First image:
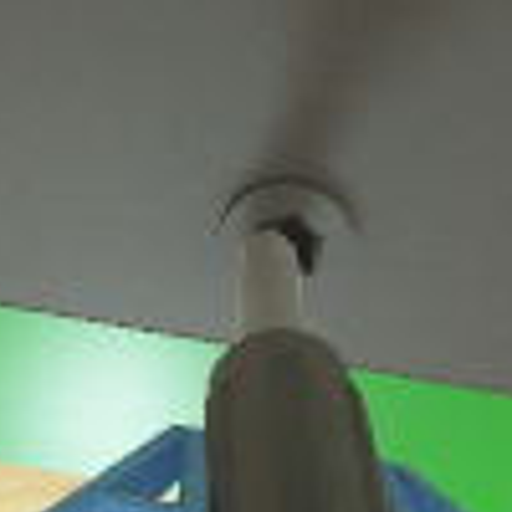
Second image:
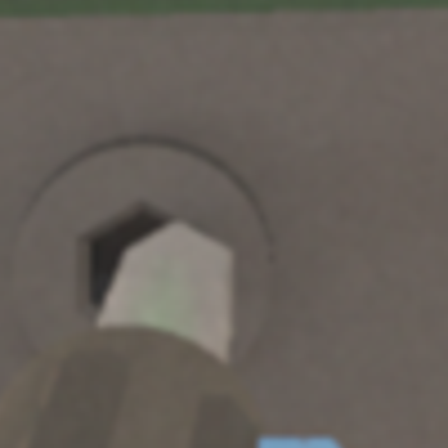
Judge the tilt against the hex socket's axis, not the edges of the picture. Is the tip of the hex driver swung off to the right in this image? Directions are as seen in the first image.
No.
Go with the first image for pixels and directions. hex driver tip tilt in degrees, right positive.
-3
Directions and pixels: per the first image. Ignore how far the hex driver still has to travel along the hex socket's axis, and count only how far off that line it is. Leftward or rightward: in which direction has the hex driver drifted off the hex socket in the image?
Leftward
